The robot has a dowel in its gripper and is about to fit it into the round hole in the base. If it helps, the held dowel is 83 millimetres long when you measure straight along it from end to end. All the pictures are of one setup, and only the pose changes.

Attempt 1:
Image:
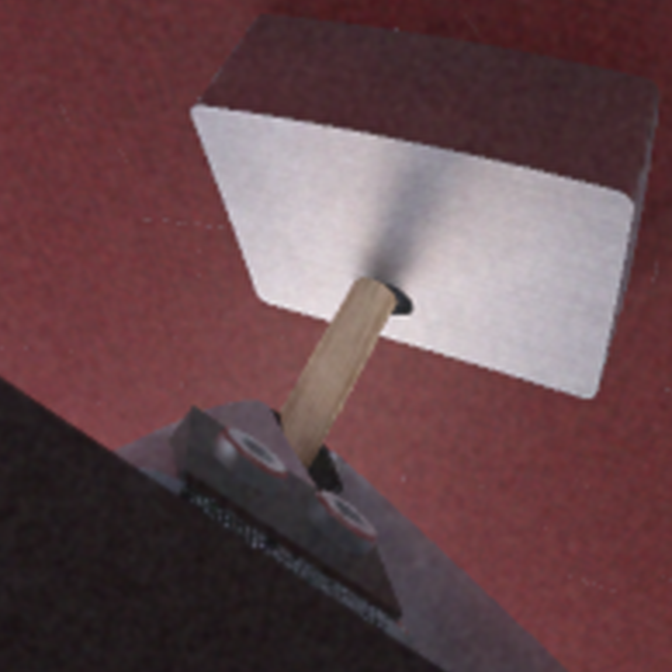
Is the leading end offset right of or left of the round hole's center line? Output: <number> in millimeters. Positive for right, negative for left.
-3.7

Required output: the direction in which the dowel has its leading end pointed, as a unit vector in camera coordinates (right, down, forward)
[0.51, -0.80, 0.30]

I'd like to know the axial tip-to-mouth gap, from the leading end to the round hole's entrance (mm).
1.2 mm

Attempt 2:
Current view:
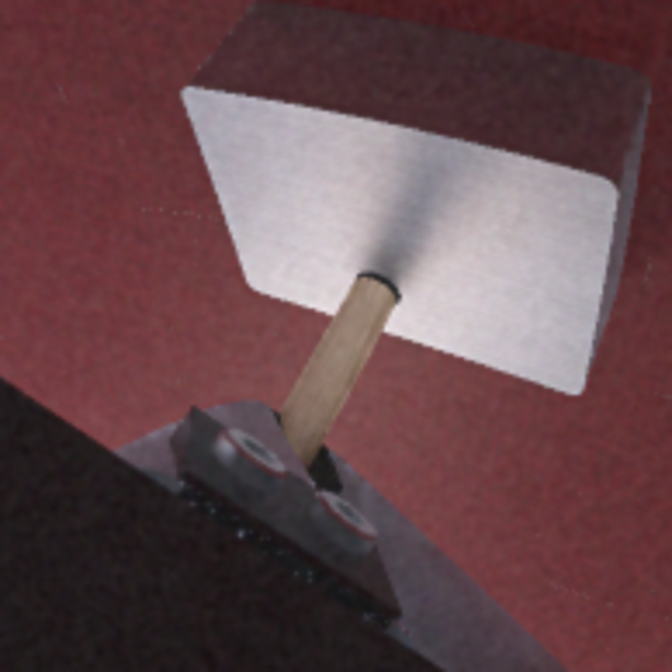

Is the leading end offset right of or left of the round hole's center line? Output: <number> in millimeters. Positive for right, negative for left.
-0.3

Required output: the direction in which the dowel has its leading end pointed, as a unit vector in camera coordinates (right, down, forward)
[0.51, -0.80, 0.30]

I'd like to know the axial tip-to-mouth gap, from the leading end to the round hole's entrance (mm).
1.6 mm

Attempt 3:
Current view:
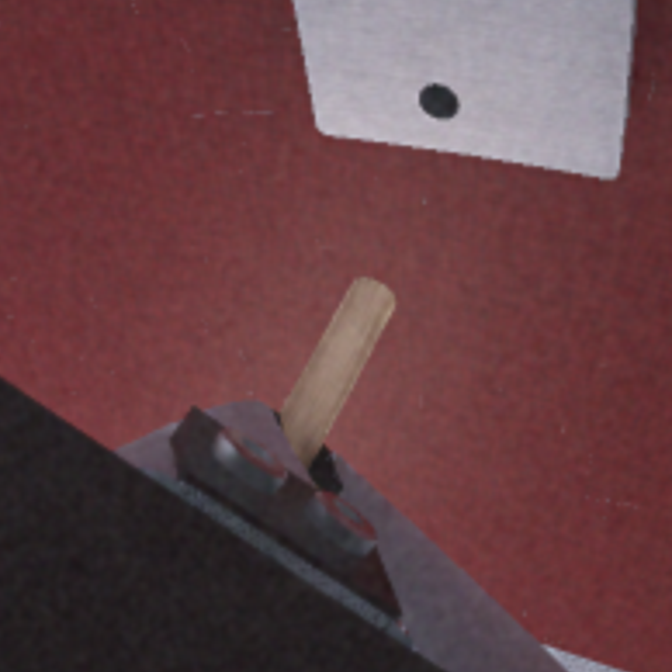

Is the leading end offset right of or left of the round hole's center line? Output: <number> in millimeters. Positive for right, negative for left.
4.6

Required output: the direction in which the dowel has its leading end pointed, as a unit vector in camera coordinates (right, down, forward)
[0.51, -0.80, 0.30]

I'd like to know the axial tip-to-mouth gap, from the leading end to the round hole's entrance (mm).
62.1 mm

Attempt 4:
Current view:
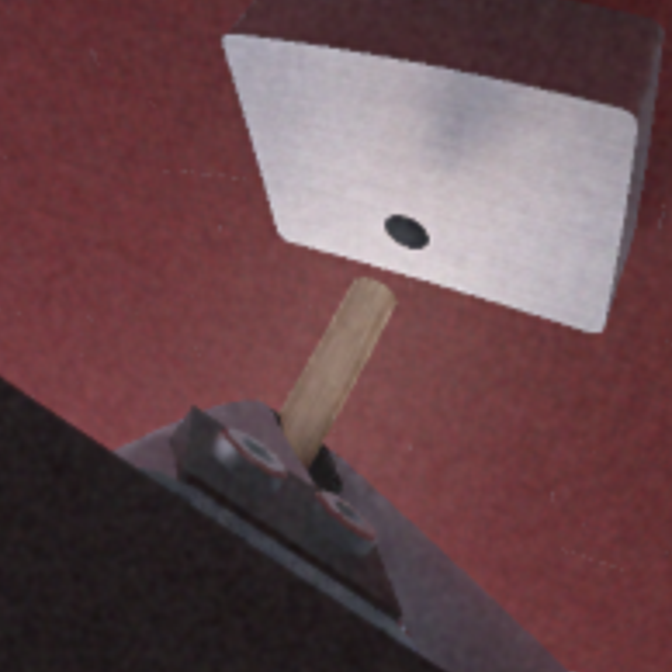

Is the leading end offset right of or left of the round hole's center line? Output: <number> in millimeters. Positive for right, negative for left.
0.0

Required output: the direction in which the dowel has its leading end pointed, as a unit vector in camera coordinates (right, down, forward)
[0.51, -0.80, 0.30]

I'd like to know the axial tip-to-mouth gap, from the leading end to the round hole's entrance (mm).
18.3 mm
